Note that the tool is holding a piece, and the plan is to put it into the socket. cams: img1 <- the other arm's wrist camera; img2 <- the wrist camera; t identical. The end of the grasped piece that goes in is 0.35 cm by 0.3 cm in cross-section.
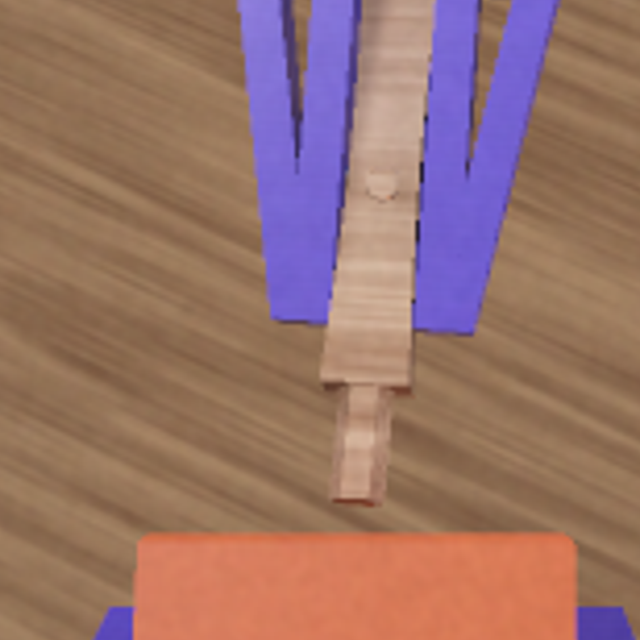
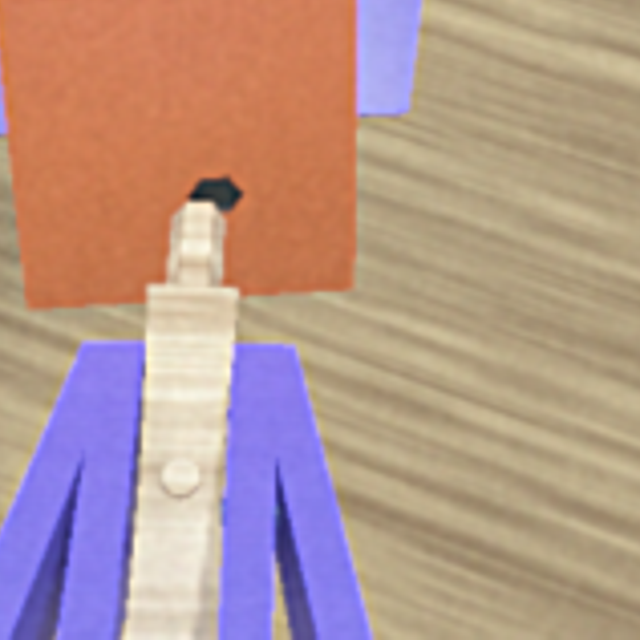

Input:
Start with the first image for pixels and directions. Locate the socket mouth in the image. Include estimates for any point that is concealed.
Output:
(337, 551)
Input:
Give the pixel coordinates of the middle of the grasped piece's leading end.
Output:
(356, 502)
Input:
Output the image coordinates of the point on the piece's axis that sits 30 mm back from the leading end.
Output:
(397, 56)
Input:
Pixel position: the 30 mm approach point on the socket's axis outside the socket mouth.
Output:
(345, 92)
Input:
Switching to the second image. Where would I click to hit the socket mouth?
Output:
(215, 195)
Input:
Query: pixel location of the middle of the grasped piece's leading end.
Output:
(198, 217)
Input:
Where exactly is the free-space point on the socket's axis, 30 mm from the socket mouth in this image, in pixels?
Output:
(231, 601)
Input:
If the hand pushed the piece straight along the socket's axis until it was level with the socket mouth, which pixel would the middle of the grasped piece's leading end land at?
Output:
(197, 184)
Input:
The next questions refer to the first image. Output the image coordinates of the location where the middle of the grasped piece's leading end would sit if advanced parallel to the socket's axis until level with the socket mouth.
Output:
(355, 550)
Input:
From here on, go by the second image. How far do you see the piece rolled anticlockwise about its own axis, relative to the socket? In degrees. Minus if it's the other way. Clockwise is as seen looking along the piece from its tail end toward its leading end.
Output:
-3
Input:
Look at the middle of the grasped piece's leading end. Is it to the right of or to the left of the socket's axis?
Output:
left
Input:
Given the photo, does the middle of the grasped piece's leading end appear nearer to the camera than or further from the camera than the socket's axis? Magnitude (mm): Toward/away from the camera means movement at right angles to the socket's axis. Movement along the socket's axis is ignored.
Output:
nearer, 1.1 mm
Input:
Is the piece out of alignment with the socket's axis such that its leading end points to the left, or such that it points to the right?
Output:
right
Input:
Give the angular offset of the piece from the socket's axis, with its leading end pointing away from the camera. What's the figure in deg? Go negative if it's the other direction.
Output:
-4
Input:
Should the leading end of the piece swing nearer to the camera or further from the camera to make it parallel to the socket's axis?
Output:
further
